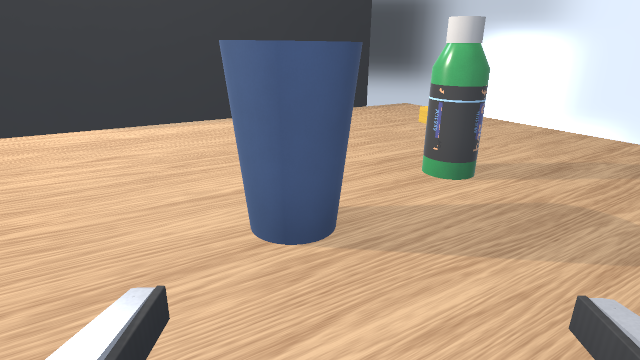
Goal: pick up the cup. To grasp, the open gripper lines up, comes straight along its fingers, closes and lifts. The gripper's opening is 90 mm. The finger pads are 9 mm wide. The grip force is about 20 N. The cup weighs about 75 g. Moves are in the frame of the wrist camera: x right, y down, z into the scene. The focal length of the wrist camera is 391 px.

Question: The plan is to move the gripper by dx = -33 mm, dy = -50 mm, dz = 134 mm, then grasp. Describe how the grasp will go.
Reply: It's held firmly, and lifts cleanly.

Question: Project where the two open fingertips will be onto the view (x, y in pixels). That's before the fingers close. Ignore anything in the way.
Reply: (202, 140) and (360, 143)

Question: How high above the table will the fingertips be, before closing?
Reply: 55 mm

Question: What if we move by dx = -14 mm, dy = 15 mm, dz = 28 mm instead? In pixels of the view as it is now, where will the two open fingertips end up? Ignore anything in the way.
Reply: (157, 321) and (460, 329)

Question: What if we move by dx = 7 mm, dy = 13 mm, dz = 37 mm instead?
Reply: (234, 307) and (518, 314)

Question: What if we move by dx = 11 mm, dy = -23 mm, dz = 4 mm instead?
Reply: (220, 197) and (606, 204)
